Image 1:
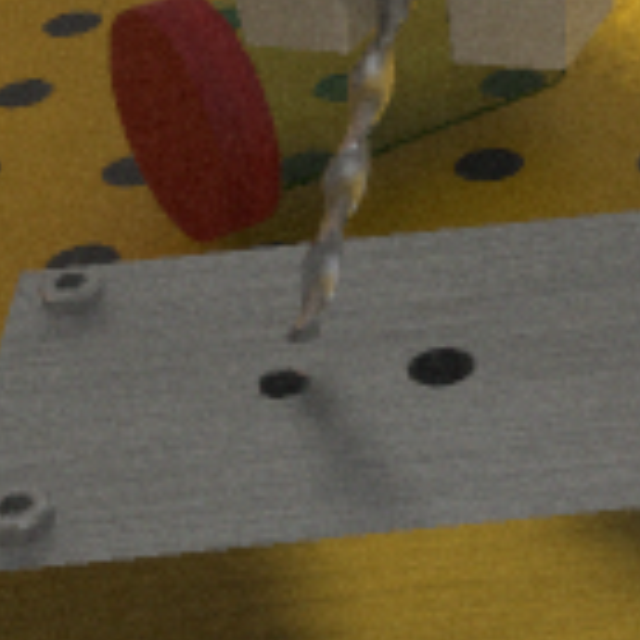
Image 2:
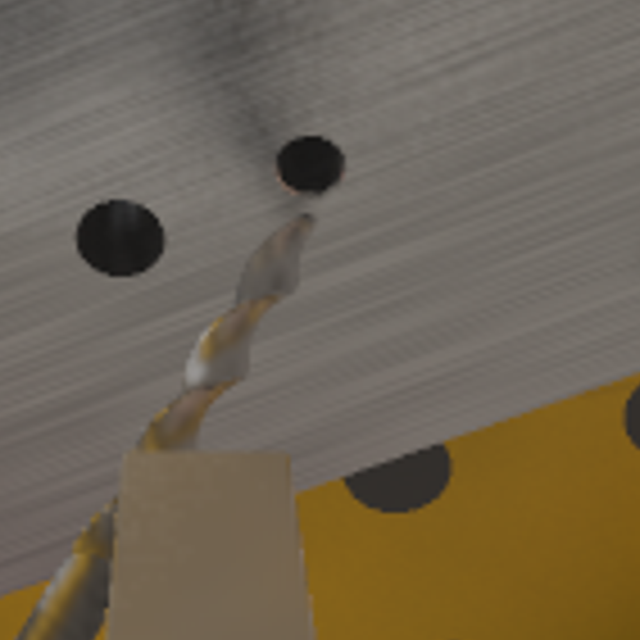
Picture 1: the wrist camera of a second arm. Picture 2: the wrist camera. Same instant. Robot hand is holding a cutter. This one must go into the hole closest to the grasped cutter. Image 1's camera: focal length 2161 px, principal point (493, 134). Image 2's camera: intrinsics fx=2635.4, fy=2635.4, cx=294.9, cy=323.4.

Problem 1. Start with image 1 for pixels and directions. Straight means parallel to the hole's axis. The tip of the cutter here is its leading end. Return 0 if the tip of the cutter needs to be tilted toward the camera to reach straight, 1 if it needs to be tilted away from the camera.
0
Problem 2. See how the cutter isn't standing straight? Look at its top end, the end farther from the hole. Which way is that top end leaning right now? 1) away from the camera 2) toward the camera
2
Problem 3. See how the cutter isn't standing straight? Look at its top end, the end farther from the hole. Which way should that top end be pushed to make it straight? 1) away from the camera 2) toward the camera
1
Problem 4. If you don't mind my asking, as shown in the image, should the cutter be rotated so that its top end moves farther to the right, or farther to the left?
Its top end should move 19° farther to the left.
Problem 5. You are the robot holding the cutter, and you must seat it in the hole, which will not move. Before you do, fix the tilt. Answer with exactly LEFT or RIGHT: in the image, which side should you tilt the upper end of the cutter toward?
LEFT
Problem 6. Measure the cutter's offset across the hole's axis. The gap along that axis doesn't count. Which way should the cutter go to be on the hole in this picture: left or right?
left
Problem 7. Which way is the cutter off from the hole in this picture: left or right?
right
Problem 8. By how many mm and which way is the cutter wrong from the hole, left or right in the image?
2.1 mm right
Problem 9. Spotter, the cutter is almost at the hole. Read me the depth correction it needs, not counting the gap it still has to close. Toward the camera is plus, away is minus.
+2.3 mm
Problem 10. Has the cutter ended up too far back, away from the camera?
Yes
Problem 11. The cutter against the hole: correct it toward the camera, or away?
toward the camera
